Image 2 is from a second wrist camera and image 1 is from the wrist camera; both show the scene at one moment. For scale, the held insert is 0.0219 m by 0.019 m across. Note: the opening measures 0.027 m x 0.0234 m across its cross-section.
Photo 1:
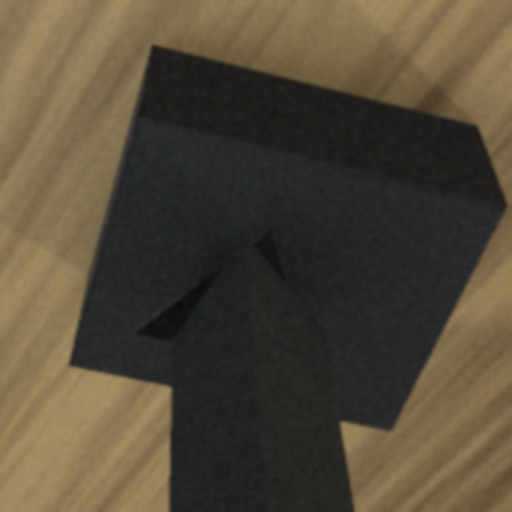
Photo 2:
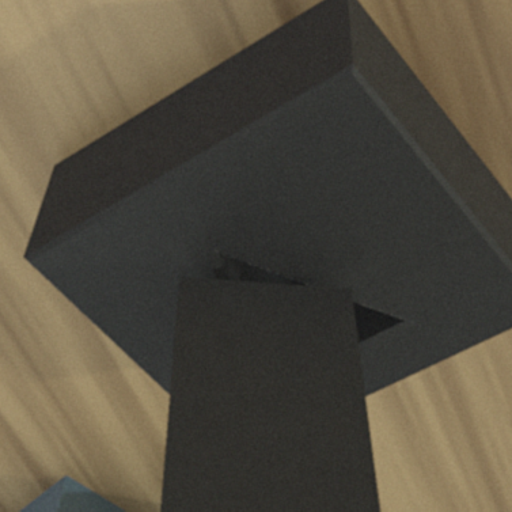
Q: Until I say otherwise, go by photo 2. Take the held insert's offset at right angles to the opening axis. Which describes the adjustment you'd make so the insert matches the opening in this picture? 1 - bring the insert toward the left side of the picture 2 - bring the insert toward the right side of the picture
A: 2
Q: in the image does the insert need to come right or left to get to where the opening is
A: right
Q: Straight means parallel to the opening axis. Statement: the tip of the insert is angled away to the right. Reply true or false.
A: false
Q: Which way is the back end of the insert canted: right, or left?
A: It's canted right.
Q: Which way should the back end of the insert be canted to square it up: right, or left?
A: It should be canted left.
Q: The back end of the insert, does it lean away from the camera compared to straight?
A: No
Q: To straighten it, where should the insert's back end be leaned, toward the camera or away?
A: It should be leaned away from the camera.
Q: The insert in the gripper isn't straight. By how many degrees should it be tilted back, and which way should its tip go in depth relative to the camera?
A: 2°, tip toward the camera
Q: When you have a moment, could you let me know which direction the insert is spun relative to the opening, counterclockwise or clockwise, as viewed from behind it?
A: Counterclockwise
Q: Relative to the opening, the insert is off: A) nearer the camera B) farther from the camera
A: A
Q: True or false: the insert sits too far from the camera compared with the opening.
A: False
